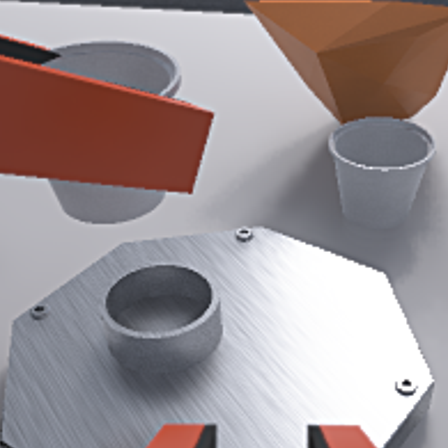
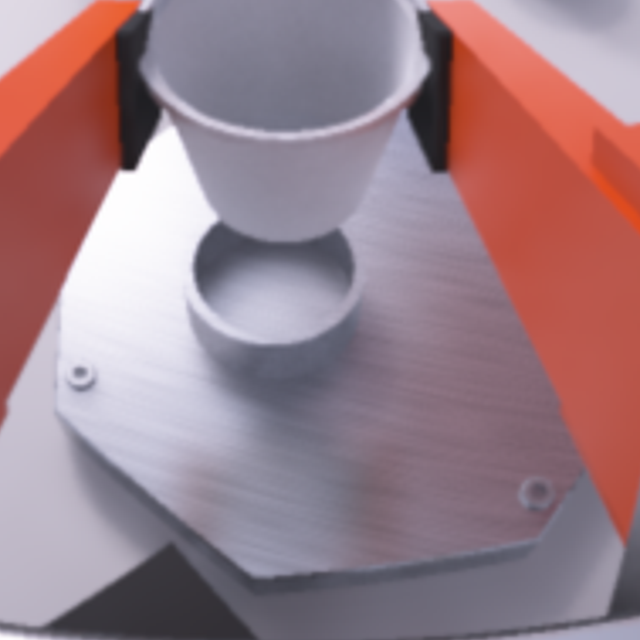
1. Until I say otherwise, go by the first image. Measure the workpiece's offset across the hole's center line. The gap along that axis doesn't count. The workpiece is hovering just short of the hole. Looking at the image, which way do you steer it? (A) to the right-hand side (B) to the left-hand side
A

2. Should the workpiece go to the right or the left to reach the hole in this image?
The right

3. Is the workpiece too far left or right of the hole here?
left

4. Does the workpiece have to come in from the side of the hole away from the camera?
No
